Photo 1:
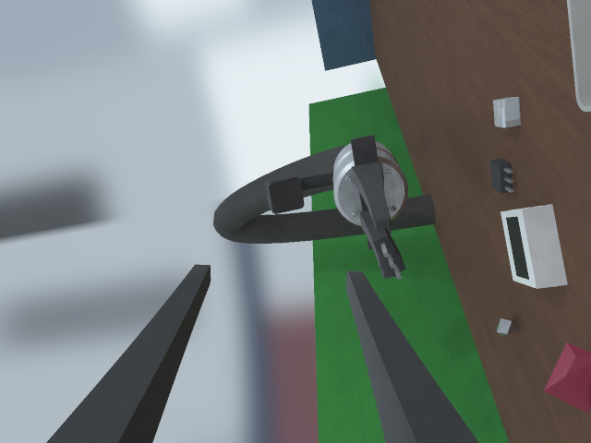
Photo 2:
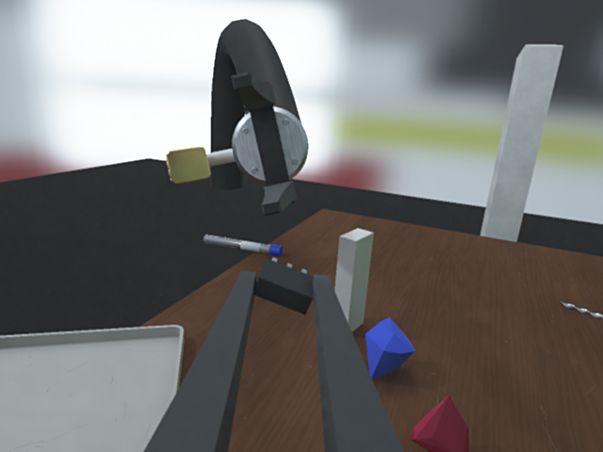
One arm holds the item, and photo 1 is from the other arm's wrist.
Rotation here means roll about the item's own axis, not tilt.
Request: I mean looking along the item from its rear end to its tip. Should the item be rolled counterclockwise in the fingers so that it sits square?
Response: Yes
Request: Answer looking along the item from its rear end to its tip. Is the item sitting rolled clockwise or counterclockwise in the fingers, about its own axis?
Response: Clockwise
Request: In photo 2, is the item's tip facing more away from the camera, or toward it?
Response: Away
